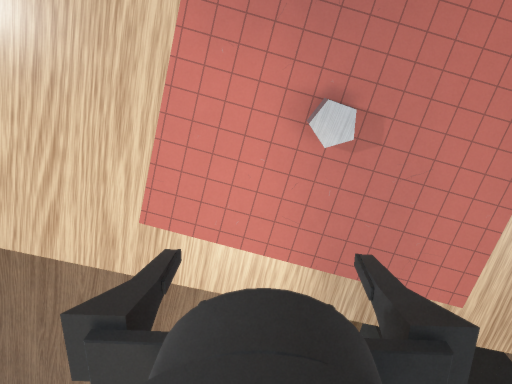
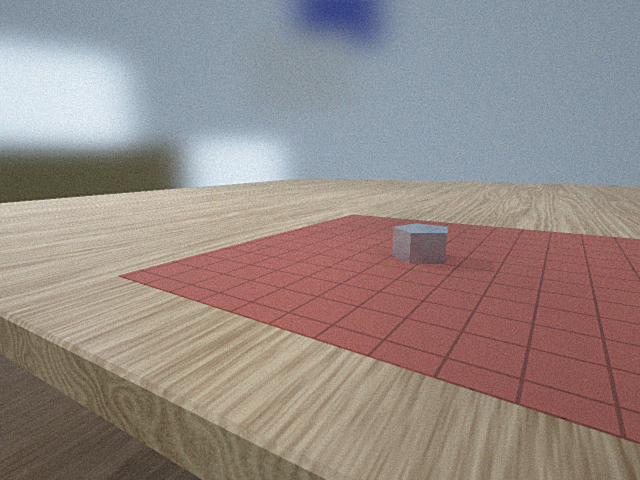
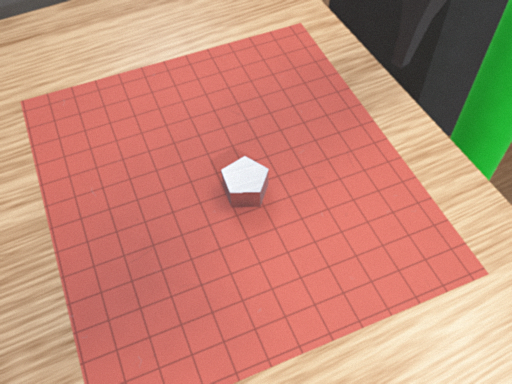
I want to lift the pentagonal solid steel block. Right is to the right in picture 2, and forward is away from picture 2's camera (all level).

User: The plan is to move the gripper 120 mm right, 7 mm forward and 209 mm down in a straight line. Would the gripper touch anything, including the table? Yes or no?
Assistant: Yes
